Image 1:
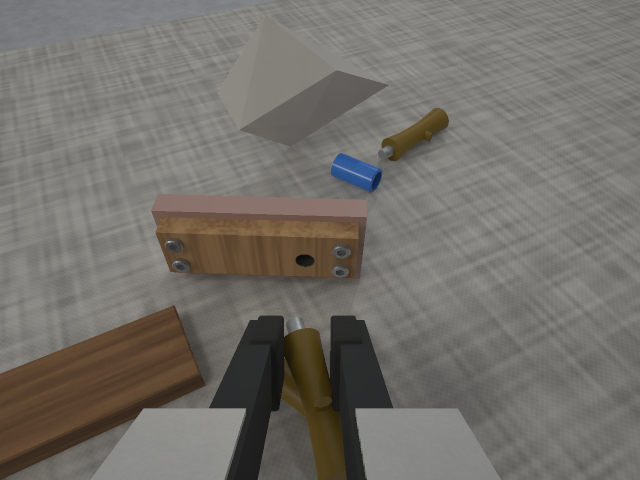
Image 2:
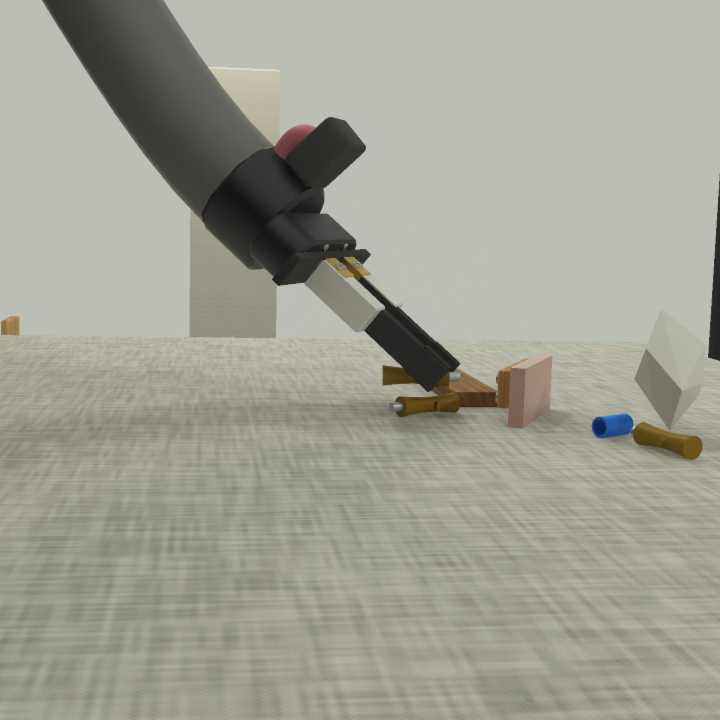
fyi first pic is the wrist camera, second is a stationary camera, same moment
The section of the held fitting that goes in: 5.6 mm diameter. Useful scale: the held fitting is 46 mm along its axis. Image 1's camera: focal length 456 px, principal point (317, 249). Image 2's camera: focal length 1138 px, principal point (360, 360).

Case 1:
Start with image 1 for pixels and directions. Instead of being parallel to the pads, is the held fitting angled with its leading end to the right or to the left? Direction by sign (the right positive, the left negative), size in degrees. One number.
-17
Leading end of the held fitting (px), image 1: (294, 322)
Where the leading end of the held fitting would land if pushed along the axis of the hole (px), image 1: (300, 252)
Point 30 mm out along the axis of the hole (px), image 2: (455, 384)
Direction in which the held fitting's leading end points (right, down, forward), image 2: [1.00, 0.02, -0.03]
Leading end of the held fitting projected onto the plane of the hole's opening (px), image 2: (506, 380)
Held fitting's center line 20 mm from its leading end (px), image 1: (312, 381)

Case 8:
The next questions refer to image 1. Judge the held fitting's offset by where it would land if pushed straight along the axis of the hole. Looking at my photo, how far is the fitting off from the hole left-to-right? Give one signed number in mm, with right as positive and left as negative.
-2 mm

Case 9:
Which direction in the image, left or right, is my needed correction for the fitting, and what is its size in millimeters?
Right, 2 mm

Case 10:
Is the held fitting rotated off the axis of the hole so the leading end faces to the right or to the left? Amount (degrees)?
19 degrees left

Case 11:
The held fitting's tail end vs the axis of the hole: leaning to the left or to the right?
Right
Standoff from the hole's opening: 28 mm
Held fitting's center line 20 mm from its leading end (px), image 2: (426, 376)

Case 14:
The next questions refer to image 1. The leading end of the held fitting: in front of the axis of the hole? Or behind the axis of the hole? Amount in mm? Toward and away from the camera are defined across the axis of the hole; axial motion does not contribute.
4 mm in front
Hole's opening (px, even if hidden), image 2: (505, 388)
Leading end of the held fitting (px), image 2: (459, 376)
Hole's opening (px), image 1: (305, 260)

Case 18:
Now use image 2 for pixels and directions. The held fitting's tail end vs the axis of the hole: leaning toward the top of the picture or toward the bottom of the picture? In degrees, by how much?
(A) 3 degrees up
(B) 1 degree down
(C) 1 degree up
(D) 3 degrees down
D
